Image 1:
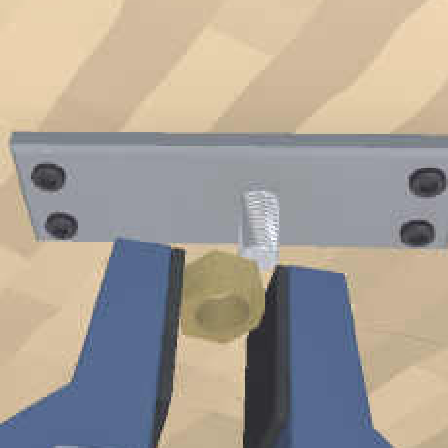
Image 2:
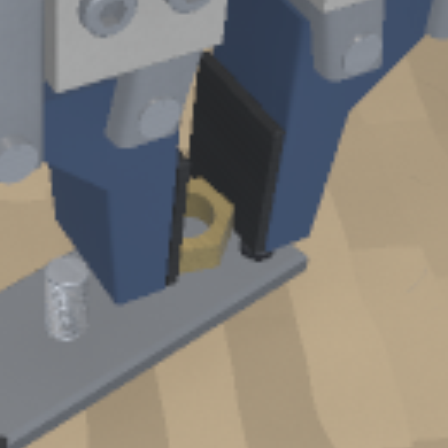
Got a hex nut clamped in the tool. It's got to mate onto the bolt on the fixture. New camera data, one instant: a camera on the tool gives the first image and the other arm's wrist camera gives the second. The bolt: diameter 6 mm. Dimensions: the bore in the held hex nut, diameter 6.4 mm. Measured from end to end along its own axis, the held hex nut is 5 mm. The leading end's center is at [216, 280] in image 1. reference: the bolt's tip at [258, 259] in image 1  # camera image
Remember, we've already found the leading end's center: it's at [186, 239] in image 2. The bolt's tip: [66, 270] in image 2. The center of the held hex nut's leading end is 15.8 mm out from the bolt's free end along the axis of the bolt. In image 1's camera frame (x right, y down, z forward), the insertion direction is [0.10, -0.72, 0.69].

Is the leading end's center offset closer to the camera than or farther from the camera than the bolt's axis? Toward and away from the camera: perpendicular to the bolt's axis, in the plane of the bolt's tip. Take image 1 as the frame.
closer

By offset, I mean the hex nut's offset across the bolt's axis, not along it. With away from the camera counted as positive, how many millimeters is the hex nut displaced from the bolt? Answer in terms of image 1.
-16 mm

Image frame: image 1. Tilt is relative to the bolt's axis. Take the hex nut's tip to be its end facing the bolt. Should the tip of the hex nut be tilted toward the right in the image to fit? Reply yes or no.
yes

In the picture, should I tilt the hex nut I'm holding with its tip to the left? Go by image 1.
No

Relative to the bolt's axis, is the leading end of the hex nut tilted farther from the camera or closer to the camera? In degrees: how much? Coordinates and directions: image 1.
farther, 6°
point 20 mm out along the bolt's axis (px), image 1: [255, 385]
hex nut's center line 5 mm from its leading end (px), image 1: [222, 313]
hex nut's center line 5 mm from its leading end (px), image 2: [186, 215]
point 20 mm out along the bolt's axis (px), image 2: [69, 155]
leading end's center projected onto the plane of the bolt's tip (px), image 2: [176, 327]
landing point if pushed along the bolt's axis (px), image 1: [222, 181]

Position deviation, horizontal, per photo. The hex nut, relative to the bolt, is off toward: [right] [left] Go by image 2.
Right
